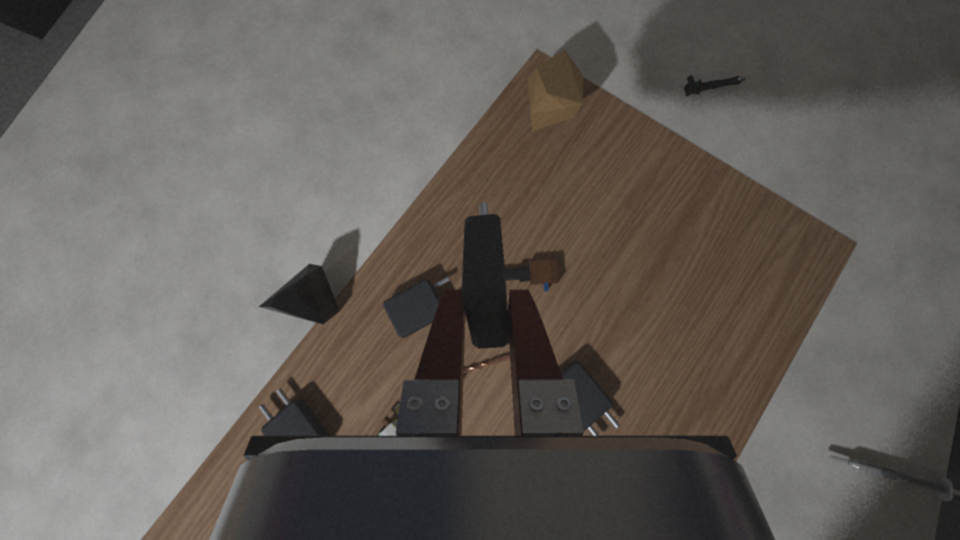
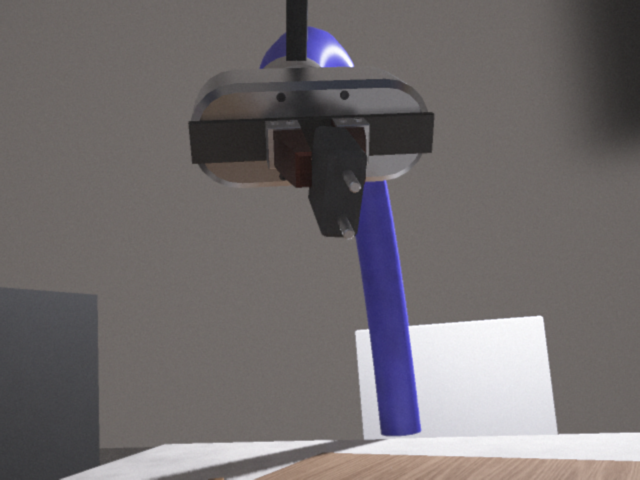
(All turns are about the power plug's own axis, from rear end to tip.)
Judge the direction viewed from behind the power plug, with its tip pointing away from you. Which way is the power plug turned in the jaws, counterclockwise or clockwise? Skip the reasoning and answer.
counterclockwise
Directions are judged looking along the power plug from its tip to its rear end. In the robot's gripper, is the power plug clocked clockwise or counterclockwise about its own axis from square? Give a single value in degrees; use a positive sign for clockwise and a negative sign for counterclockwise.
6
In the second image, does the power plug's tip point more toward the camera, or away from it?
toward
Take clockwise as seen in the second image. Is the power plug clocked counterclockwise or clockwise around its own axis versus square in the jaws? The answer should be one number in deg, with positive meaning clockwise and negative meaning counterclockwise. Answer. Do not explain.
6
